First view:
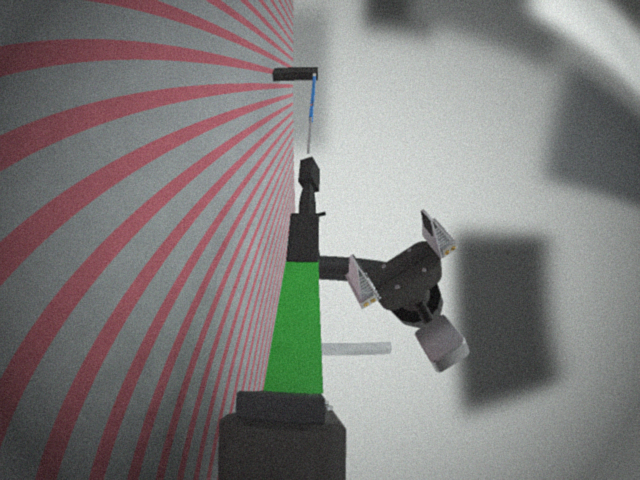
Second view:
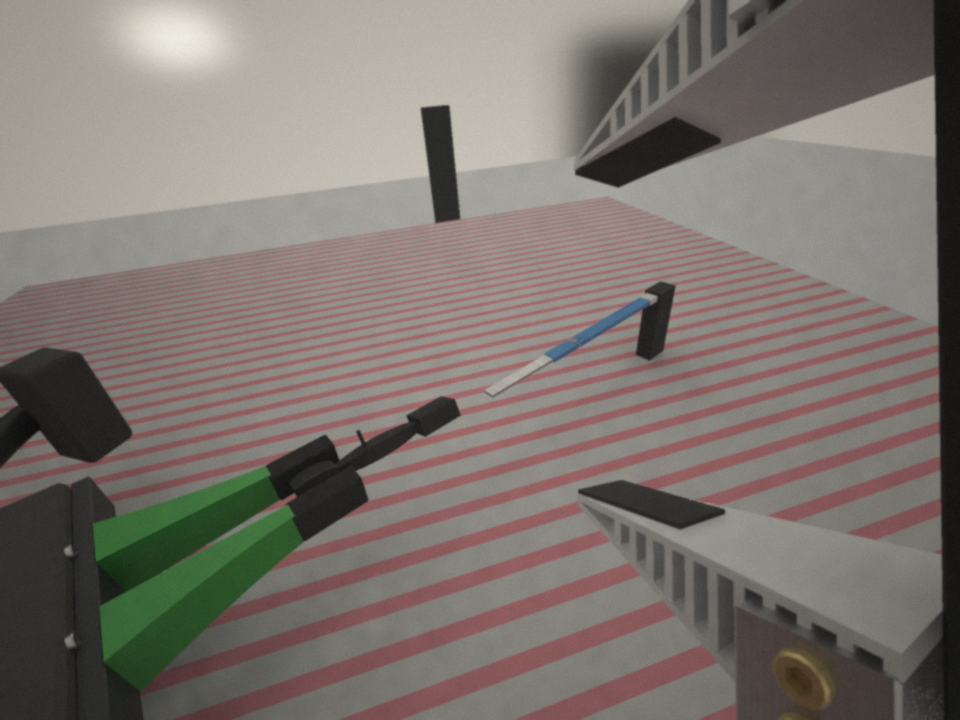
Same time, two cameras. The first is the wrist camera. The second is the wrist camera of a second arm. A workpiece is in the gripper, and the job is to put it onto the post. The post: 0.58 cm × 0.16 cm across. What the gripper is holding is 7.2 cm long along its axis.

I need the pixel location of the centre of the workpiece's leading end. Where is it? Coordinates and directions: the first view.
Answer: [310, 164]

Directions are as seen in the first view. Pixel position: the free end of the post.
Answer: [308, 150]

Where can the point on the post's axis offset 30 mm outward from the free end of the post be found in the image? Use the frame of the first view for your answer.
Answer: [306, 180]

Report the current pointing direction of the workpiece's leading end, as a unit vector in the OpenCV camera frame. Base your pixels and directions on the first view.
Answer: [0.02, -0.84, 0.54]

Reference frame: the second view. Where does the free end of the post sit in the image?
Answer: [488, 394]

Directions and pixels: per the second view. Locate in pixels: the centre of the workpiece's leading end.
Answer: [451, 405]

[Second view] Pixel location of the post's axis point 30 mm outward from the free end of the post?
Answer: [437, 424]

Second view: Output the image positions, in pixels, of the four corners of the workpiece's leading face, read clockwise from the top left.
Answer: [440, 395], [455, 398], [461, 415], [447, 412]

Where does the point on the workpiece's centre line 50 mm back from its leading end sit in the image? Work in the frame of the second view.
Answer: [350, 463]

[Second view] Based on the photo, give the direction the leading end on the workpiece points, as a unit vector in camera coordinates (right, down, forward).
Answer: [0.76, -0.40, 0.51]

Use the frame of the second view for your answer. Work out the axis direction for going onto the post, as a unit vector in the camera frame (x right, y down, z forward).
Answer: [0.76, -0.40, 0.51]

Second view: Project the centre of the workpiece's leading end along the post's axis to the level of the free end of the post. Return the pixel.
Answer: [483, 386]

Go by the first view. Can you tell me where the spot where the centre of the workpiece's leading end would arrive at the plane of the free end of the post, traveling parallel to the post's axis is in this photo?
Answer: [311, 146]

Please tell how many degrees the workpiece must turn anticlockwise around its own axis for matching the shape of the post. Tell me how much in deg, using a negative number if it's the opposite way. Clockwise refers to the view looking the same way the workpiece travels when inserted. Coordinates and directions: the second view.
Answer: -23

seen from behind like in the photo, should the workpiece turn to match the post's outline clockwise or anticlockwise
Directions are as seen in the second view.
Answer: clockwise

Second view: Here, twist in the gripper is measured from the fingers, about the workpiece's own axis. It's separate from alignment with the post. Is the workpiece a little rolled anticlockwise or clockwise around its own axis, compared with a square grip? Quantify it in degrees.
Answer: Anticlockwise, 23 degrees

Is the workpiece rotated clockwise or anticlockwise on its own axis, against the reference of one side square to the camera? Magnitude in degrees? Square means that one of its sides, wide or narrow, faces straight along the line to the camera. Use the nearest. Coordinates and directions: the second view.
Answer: Clockwise, 21 degrees

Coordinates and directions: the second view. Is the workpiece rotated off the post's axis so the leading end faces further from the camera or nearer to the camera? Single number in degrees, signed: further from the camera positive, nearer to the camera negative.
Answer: 0

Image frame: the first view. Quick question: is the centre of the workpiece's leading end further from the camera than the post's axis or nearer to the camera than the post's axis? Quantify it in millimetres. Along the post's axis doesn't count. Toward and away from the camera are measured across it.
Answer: Nearer, 3.9 mm

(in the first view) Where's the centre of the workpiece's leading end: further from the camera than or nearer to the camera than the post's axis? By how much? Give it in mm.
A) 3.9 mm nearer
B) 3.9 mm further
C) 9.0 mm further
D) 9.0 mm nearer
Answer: A
